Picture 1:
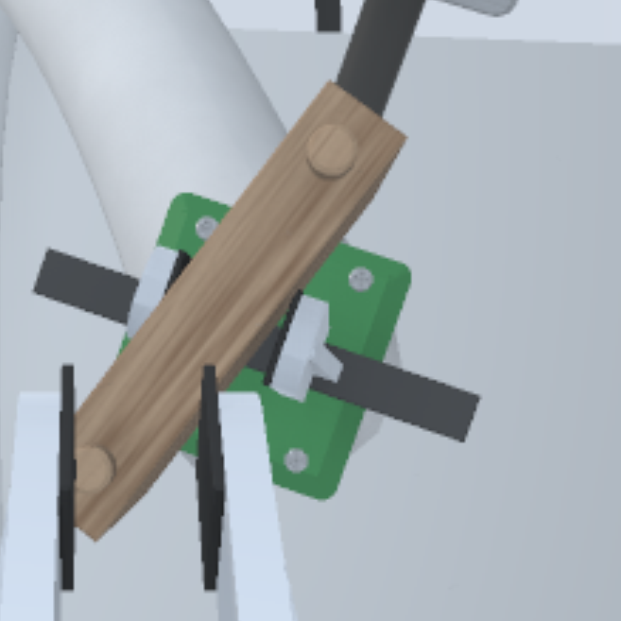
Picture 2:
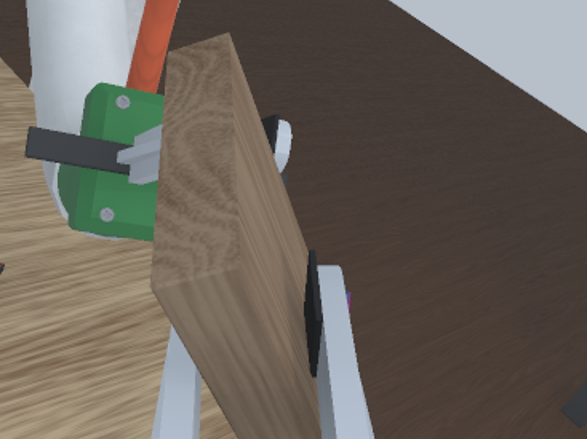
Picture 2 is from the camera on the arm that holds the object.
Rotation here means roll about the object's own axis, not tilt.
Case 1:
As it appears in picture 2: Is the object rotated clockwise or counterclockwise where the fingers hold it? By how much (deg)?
18° counterclockwise
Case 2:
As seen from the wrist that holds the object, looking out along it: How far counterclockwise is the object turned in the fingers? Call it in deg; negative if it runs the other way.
18
